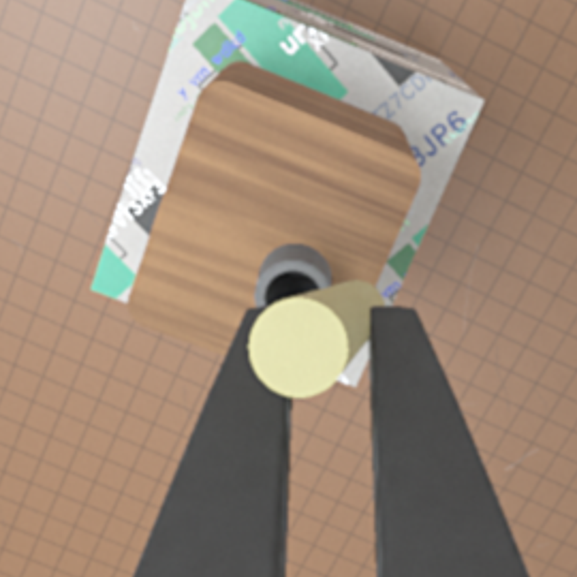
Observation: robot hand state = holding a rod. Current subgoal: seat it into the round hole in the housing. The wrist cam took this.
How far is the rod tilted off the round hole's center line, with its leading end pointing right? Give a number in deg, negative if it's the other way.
7
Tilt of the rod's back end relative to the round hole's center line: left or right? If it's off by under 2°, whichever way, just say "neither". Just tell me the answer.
Left
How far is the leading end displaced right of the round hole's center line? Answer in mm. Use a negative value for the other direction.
11
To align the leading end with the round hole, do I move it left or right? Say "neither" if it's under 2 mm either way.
Left
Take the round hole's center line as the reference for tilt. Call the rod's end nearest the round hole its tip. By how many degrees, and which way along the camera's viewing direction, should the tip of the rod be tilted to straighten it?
16° toward the camera
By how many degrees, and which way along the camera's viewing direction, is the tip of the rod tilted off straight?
16° away from the camera
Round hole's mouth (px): (293, 298)
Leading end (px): (356, 309)
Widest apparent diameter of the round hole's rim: 58 px
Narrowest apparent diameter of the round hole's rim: 54 px
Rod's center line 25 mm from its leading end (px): (342, 318)
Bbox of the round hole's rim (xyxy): [264, 270, 321, 324]
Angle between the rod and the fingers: 42°
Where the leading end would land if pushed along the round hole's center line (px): (355, 298)
